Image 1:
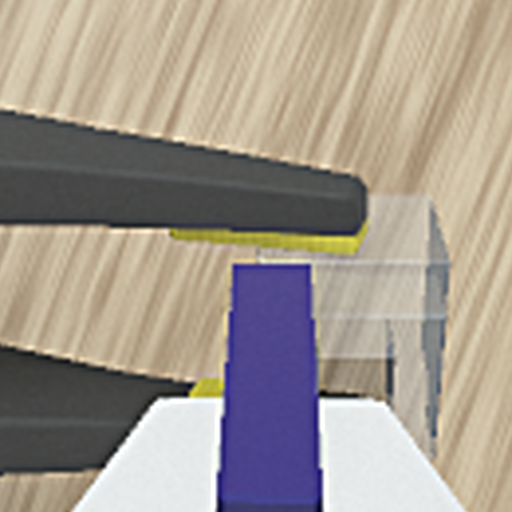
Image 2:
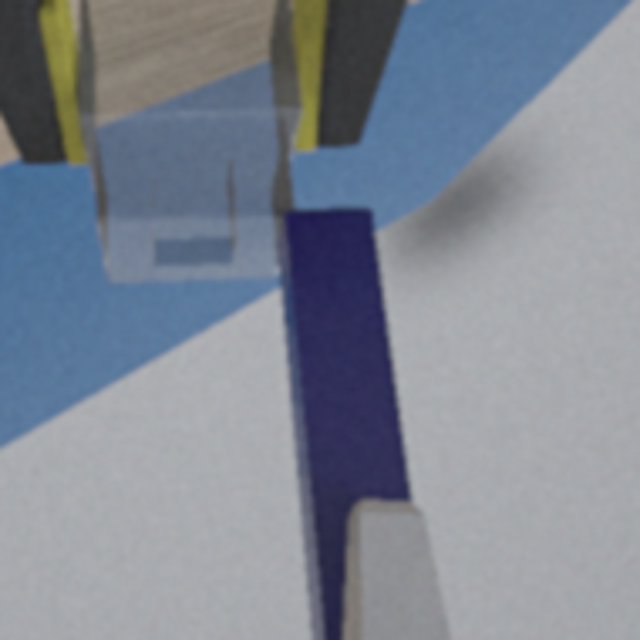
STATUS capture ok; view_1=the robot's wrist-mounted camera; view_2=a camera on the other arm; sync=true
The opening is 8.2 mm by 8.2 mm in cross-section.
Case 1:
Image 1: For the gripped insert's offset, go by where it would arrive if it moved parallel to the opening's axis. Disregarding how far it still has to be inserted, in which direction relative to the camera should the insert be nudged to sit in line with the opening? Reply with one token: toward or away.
away

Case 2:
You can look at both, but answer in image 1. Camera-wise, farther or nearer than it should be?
Nearer

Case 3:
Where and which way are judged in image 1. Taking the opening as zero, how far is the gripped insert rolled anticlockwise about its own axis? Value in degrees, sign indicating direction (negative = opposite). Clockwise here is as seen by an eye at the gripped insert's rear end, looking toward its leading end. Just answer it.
0.0
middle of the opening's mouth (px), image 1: x=355, y=390
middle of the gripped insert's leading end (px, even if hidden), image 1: x=271, y=296
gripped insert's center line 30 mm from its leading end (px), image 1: x=270, y=458
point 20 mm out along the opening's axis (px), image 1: x=366, y=498
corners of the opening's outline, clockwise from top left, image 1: x=319, y=357, x=395, y=358, x=391, y=422, x=317, y=422
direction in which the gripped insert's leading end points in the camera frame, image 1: [-0.01, -0.54, 0.84]
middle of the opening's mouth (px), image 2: x=194, y=252
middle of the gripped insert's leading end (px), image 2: x=322, y=222
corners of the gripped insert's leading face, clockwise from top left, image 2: x=289, y=209, x=365, y=206, x=353, y=233, x=281, y=236
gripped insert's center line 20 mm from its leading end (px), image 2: x=347, y=444
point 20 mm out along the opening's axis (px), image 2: x=204, y=457
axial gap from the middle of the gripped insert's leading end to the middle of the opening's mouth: 0.1 cm
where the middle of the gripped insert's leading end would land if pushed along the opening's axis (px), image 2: x=321, y=214
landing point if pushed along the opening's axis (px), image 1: x=271, y=293

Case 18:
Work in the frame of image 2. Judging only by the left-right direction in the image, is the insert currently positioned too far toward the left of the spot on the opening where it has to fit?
No
